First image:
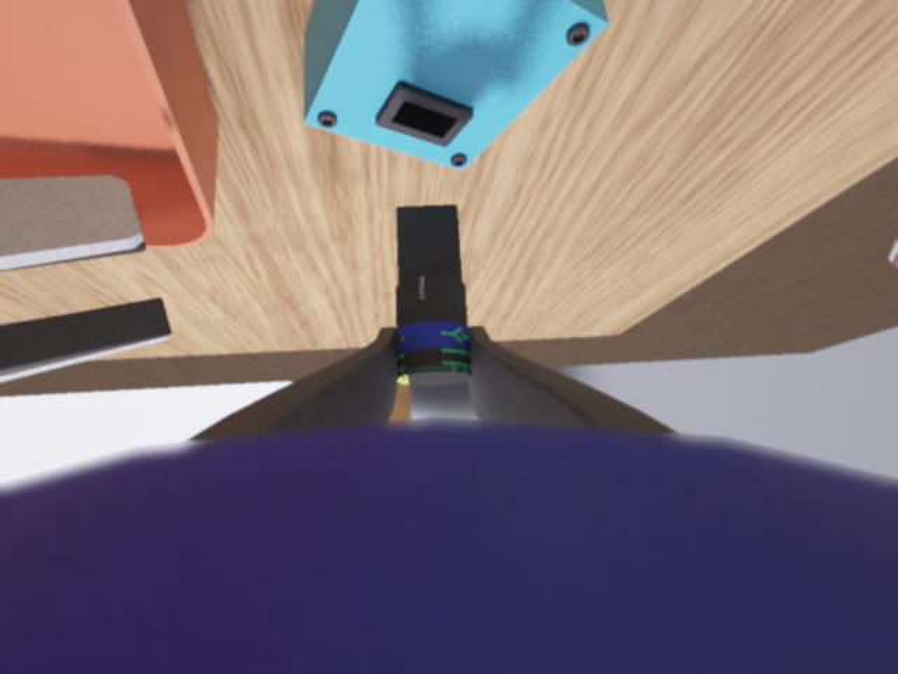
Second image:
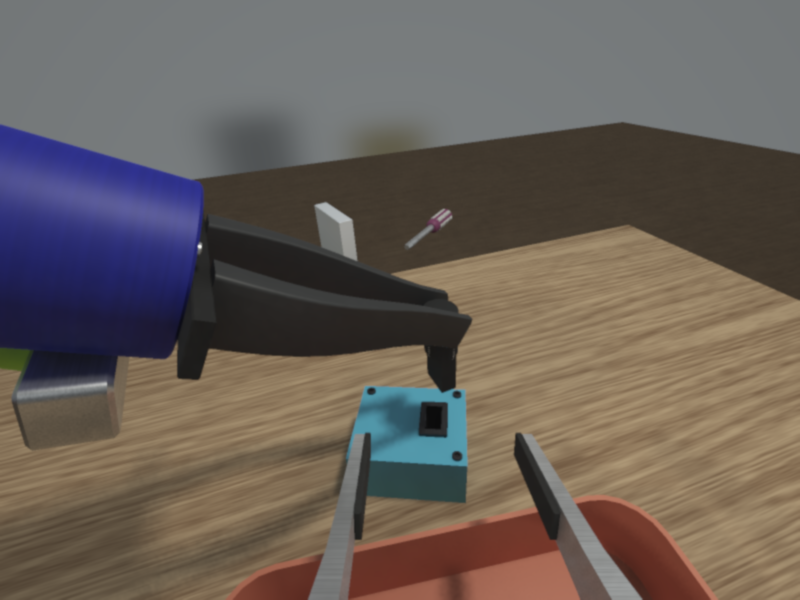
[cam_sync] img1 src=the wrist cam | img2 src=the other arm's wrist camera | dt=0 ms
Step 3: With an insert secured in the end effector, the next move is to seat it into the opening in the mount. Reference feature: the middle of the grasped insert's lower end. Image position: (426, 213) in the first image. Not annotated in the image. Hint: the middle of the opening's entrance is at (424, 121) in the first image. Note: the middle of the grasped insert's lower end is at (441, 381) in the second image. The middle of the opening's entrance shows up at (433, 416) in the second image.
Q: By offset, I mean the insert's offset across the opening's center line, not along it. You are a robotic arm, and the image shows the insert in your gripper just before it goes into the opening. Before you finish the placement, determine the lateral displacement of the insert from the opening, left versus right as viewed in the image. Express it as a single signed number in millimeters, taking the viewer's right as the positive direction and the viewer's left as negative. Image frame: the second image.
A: +4.7 mm

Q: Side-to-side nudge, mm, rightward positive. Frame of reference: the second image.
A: -4.7 mm

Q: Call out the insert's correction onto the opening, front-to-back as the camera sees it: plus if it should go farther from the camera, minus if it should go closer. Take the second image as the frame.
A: -0.8 mm

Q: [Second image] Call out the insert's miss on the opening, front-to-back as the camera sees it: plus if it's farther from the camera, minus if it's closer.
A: +0.8 mm

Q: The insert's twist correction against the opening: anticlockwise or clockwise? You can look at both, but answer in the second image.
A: The twist correction is clockwise.

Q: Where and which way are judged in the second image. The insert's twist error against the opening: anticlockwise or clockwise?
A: The twist error is anticlockwise.
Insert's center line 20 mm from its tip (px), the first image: (429, 275)
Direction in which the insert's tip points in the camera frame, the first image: [-0.05, -0.95, 0.29]
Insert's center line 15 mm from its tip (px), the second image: (441, 361)
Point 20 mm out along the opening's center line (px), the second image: (433, 392)
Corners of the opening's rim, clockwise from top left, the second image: (426, 405), (441, 406), (441, 429), (425, 428)
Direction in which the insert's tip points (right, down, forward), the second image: [0.06, 0.83, 0.56]
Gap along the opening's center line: 28.5 mm
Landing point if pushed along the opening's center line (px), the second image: (441, 415)
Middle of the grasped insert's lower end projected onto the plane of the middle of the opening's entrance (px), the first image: (420, 131)

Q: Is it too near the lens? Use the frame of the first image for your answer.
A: No

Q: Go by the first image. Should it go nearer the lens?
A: Yes
